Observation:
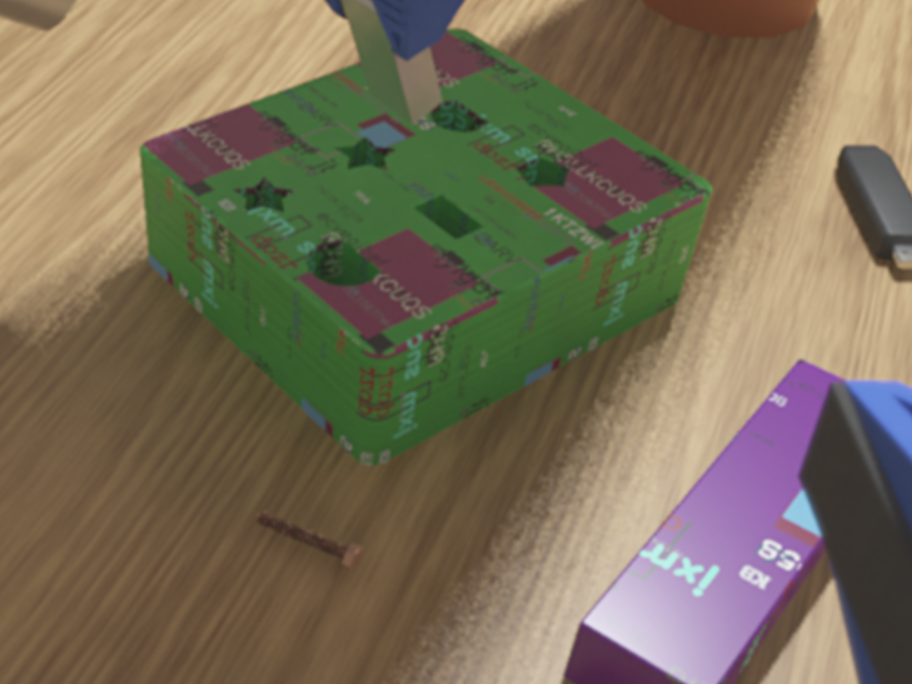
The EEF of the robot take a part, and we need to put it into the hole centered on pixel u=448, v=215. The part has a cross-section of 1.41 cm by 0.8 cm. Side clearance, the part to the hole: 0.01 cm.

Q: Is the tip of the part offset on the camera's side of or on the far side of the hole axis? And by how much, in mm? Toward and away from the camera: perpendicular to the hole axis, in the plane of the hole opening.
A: Far side, 3.5 mm
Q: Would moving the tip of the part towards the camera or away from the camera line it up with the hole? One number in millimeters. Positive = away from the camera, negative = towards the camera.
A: -3.5
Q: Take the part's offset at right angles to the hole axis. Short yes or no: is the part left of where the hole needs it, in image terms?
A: Yes
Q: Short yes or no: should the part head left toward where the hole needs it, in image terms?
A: No
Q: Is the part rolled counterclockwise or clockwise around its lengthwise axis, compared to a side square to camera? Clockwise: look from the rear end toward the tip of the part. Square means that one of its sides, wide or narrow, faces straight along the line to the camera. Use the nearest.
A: Counterclockwise
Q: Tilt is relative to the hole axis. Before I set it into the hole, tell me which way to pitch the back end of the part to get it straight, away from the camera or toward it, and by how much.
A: Away from the camera by 15.5°
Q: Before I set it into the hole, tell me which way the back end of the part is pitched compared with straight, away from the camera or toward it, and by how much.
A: Toward the camera by 15.5°
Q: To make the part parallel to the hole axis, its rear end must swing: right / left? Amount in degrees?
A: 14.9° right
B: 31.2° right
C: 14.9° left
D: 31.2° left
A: A
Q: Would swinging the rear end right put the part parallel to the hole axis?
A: Yes
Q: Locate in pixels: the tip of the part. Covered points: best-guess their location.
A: (406, 100)
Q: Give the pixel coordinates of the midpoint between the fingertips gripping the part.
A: (385, 25)
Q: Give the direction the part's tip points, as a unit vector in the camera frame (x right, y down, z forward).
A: [0.25, 0.45, 0.86]
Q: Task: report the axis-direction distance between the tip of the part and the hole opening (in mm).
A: 24.6 mm
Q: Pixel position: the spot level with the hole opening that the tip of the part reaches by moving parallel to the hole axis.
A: (397, 201)
